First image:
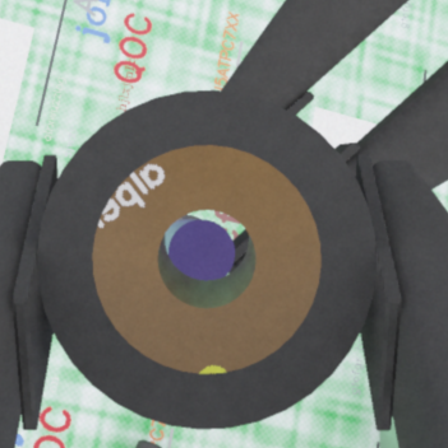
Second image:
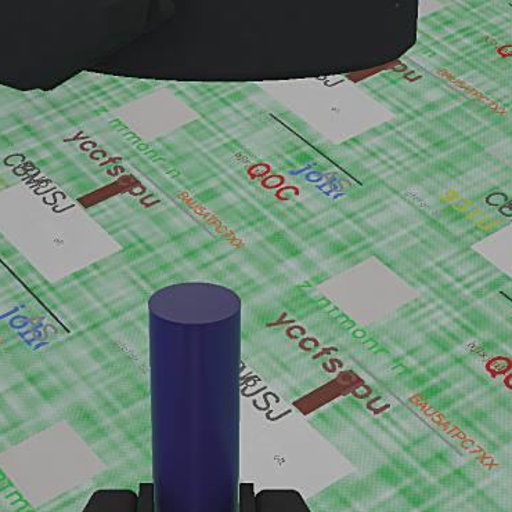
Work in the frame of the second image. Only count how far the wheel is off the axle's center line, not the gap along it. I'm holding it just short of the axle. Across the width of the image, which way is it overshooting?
To the right.

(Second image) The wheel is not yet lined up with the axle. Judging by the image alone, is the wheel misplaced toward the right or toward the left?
Toward the right

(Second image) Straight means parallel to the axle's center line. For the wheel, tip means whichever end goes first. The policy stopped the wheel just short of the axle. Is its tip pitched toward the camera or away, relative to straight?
Its tip is pitched toward the camera.

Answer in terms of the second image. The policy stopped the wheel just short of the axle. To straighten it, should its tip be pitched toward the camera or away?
Its tip should be pitched away from the camera.
